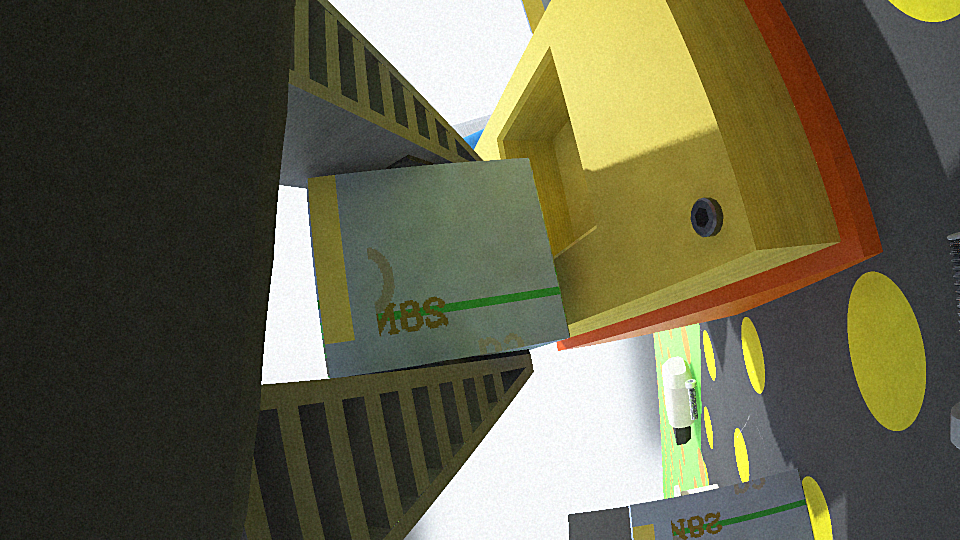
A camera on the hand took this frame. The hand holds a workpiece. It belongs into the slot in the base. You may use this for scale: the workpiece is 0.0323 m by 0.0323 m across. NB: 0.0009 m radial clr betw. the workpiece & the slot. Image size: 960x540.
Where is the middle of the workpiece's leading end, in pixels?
[522, 267]

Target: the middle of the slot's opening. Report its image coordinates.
[536, 173]

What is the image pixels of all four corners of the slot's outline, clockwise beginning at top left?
[549, 53], [592, 224], [523, 275], [498, 140]

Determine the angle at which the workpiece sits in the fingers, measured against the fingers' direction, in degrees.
41 deg

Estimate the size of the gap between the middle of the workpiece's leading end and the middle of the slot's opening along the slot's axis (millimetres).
4.2 mm

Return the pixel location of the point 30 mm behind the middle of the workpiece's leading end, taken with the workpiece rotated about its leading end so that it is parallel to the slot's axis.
[369, 281]

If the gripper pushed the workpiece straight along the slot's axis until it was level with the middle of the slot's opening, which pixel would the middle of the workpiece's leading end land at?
[541, 265]

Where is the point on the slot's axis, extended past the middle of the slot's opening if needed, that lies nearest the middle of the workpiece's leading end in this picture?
[516, 173]

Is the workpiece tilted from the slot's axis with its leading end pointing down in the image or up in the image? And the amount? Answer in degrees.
Up, 3 deg

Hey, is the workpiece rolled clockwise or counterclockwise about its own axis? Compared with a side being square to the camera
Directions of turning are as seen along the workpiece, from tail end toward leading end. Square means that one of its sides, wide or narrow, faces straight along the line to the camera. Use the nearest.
Counterclockwise

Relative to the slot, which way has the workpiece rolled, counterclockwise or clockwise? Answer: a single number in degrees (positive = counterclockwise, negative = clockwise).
0

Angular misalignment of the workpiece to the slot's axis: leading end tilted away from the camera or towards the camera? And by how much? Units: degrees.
Towards, 1 deg
